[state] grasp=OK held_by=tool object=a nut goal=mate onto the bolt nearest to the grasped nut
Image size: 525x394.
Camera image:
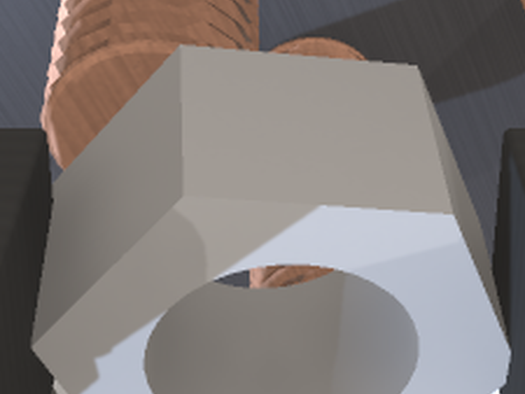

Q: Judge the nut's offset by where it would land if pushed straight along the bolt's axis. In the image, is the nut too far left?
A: No
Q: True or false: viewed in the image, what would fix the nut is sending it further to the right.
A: False
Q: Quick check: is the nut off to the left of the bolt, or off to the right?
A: It's off to the right.
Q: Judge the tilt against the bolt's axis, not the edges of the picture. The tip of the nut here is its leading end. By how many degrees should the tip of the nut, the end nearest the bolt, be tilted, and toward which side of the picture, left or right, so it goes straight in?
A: 2° to the right
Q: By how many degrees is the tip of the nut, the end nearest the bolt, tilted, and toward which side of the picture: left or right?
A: 2° to the left
